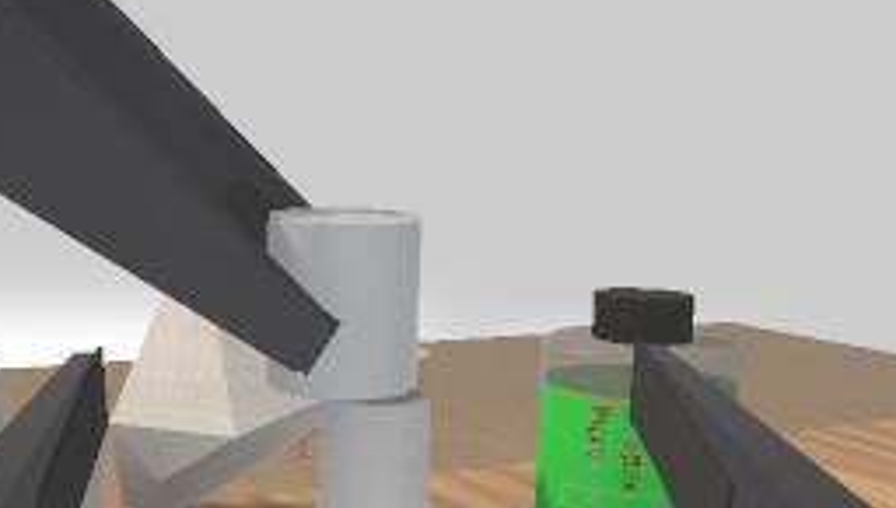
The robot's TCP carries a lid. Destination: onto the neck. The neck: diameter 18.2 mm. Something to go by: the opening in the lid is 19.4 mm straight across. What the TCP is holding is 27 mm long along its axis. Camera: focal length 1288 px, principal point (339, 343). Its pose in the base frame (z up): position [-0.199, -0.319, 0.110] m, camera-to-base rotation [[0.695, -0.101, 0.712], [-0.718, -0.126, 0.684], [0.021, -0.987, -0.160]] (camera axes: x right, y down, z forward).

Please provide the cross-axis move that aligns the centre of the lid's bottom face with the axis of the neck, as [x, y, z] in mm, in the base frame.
[8.2, -0.4, 0.0]
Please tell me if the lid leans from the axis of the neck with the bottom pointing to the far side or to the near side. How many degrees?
2.3° to the far side
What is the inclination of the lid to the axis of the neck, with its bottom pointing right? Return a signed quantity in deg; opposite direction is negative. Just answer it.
-0.3
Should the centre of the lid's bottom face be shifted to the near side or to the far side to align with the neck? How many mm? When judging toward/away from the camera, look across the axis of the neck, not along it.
Unclear from this view: probably between 0.0 mm and 13.0 mm to the far side. I'd look again from closer, or from another side.
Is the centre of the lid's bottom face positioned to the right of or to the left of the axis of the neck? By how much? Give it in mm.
5.9 mm left
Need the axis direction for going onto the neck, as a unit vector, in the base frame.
[0.00, 0.00, -1.00]
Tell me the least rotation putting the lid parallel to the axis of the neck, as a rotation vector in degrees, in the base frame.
[-2, 1, 0]
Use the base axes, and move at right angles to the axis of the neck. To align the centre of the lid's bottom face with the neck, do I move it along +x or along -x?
+x
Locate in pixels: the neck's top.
(376, 392)
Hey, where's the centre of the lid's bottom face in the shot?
(340, 383)
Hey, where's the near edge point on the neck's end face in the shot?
(376, 403)
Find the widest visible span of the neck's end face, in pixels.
109
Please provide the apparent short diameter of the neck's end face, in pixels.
22
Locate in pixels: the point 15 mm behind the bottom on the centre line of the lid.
(343, 291)
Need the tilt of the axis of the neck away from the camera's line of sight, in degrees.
78.6
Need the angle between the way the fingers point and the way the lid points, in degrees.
57.4
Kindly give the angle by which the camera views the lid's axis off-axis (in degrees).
76.7
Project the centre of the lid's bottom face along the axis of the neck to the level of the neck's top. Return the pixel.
(340, 398)
